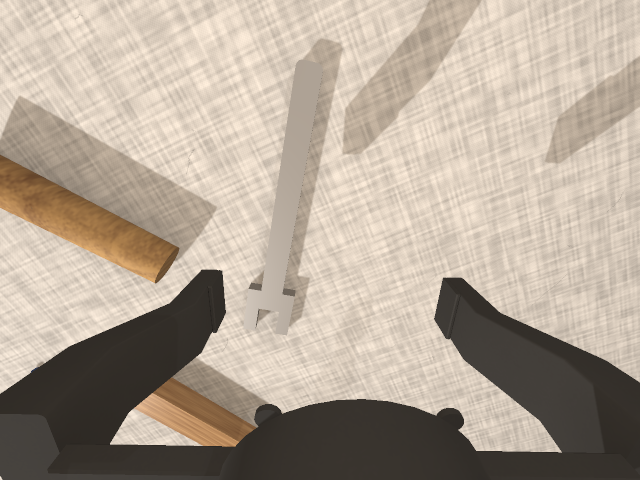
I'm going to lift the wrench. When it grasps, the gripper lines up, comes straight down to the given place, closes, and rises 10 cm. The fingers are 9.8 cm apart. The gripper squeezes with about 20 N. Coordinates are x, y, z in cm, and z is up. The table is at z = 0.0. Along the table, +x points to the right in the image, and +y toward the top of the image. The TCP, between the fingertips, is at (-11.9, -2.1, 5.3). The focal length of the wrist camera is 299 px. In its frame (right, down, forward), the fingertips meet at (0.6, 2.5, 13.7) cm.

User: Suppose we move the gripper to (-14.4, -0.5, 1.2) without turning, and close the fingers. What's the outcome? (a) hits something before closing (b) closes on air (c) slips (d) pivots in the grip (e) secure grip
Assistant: b

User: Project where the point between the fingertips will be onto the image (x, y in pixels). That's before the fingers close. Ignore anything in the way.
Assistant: (284, 230)

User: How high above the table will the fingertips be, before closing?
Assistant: 1.2 cm
